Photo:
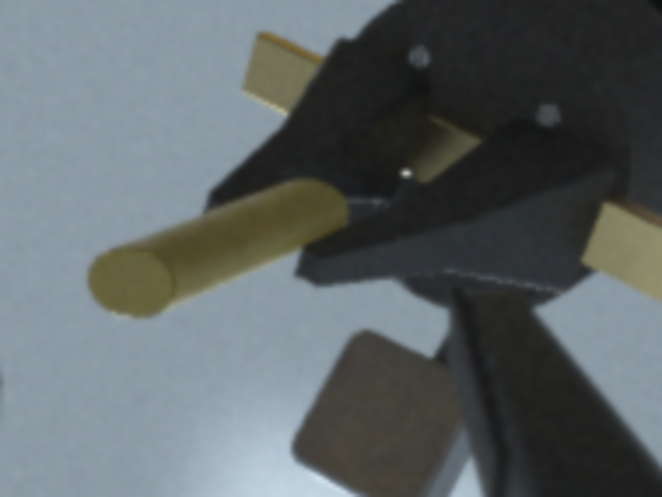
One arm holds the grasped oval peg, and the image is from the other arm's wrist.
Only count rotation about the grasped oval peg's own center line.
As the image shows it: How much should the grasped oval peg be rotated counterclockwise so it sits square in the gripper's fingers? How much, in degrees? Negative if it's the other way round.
-30
